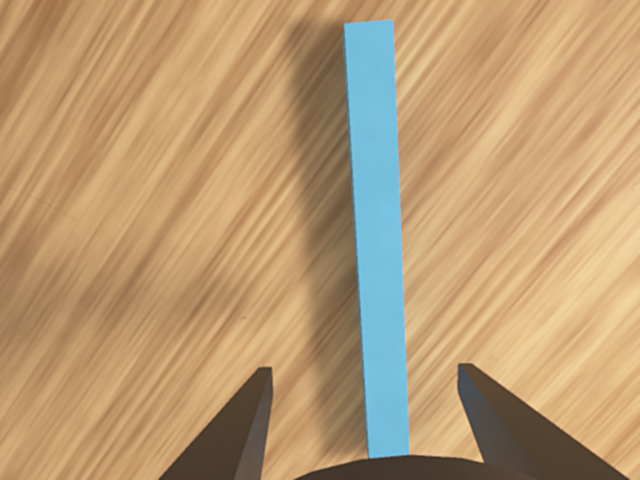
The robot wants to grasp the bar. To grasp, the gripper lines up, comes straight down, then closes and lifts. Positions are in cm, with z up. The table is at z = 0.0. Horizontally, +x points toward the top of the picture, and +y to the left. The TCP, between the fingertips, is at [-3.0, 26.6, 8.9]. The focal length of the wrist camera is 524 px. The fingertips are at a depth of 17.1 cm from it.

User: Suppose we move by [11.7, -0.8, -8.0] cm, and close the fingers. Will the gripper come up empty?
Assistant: No

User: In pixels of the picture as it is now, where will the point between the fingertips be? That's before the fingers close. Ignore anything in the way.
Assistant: [376, 35]

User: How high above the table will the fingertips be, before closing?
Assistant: 0.9 cm

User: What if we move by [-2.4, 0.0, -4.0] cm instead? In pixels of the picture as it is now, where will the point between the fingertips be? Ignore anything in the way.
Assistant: [357, 384]
